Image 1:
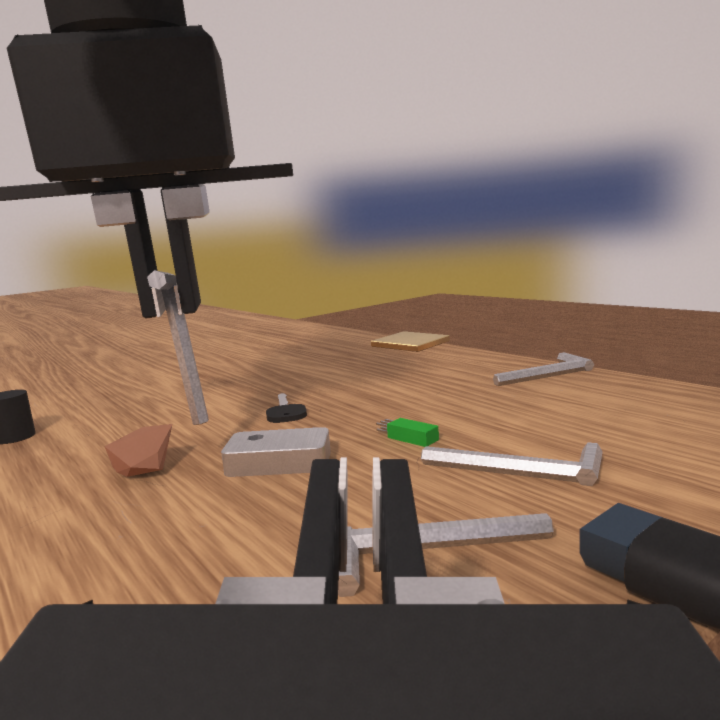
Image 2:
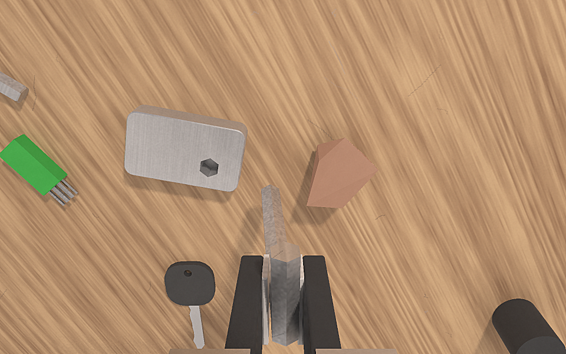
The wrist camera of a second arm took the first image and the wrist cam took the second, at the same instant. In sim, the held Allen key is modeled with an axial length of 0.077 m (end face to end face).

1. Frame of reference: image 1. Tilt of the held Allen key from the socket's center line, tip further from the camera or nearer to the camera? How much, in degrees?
7 degrees nearer

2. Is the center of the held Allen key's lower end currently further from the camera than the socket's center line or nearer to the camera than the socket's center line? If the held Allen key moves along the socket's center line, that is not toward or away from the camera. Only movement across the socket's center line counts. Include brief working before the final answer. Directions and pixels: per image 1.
Image 1: tip at x=201, y=423, socket at x=255, y=437
Image 2: tip at x=270, y=192, socket at x=209, y=167
Let g be the gap along the axis, d the offset away from image 1's camera, and s the offset to the right in image 1
s ≈ -25.5 mm
In image 1 it looks 11.1 mm out along the axis: 0.94 g + 0.33 d + 0.02 s = 11.1
In image 2 it looks -0.8 mm out along the axis: 0.4 g + 0.77 d + 0.49 s = -0.8
Solving: g = 8.6 mm, d = 10.7 mm
Answer: further

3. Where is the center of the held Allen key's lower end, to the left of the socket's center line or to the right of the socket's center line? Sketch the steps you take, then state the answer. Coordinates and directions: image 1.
Tip at x=201, y=423, socket at x=255, y=437
Gap along the axis ≈ 8.4 mm
Pushed straight in, it lands at x=203, y=438
Its miss has a component of 51.8 px to the left
Scale that way ≈ 2.03 px/mm
Offset = 51.8 / 2.03 = 25.5 mm
Answer: left

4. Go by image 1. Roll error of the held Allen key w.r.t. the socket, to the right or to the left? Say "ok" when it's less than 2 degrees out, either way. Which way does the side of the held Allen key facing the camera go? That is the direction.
right

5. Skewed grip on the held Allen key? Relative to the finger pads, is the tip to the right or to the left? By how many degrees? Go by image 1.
5 degrees right

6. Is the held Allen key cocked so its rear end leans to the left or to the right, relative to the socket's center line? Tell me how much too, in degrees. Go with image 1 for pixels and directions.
5 degrees left
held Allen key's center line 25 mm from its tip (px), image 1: x=190, y=375
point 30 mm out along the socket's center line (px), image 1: x=248, y=379
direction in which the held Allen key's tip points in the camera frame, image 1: [0.19, 0.97, 0.13]
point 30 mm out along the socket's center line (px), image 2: x=195, y=197
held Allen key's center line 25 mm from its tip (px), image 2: x=274, y=226
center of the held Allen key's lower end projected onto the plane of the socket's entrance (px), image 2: x=270, y=184

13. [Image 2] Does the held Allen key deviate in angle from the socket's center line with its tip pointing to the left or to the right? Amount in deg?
7 degrees left

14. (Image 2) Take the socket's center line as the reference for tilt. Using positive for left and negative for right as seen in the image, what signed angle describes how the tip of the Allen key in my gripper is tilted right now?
7°
